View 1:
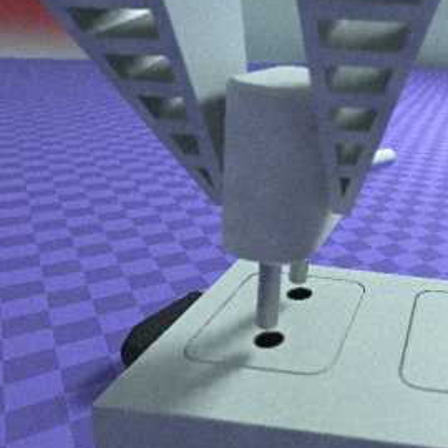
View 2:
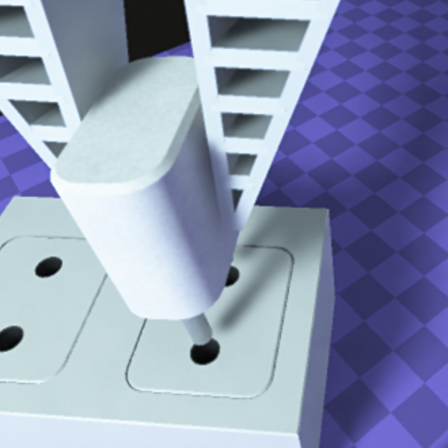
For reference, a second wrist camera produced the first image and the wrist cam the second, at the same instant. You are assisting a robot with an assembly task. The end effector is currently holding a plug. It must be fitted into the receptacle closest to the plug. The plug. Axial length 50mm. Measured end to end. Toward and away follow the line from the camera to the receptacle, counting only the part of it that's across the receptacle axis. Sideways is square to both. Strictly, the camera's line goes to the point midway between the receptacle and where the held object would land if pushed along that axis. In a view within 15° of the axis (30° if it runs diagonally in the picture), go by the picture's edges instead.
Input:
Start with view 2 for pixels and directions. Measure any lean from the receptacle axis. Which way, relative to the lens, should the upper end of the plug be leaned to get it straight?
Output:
Toward the lens

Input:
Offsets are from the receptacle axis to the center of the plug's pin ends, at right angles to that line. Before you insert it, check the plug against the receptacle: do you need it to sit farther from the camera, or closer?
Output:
Closer

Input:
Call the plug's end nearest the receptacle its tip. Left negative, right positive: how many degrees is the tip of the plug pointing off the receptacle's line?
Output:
3°
